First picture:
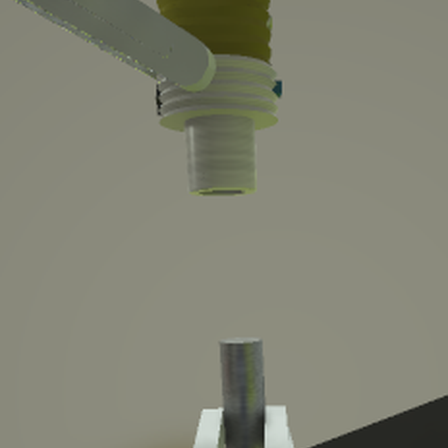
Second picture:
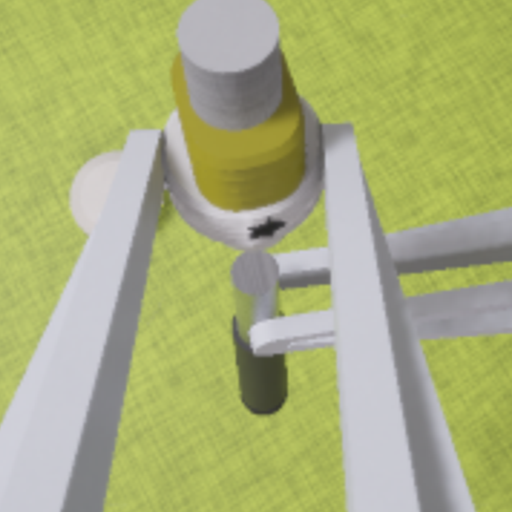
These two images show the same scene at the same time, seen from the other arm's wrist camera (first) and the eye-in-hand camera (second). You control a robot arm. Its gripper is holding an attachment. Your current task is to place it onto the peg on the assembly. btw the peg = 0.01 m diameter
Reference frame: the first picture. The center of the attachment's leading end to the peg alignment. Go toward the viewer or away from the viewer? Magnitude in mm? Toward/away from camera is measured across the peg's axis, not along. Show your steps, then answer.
The first picture: leading end at (222, 192), peg at (240, 340)
The second picture: leading end at (251, 212), peg at (255, 272)
Let g be the gap along the axis, d the offset away from the first picture's camera, and s the offset to the right in the first picture
s ≈ -2.3 mm
In the first picture it looks 32.9 mm out along the axis: 0.99 g + 0.12 d = 32.9
In the second picture it looks 0.2 mm across the axis (right is positive): -0.98 d - 0.21 s = 0.2
Solving: g = 33.2 mm, d = 0.3 mm
=> Toward, 0.3 mm
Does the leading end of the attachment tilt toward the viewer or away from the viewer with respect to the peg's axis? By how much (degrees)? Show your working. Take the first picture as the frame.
If it were straight, the attachment would be seen about 95° from end-on
It's seen about 96° from end-on
Its back end leans 96 - 95 = 1° away from the viewer, so its leading end points toward the viewer
=> Toward, 1°
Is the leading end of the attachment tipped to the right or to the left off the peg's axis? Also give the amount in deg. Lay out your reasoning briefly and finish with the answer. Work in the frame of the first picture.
Leading end at (222, 192)
30 mm back along its center line: (215, 48)
If it were straight, that would be at (214, 47)
The difference has a component of 1.4 px to the right
At about 4.66 px/mm, that's 1.4 / 4.66 = 0.3 mm
Its back end leans asin(0.3 / 30) = 1° that way, so its leading end points to the left
=> Left, 1°
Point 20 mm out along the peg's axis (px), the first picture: (236, 252)
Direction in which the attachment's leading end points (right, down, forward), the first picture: [0.03, 0.98, 0.17]
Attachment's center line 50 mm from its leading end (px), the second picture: (231, 52)
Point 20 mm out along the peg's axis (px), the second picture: (252, 231)
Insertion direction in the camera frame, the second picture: [-0.03, 0.53, 0.85]
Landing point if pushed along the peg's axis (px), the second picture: (256, 282)
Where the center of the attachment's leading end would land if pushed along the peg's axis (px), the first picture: (230, 340)
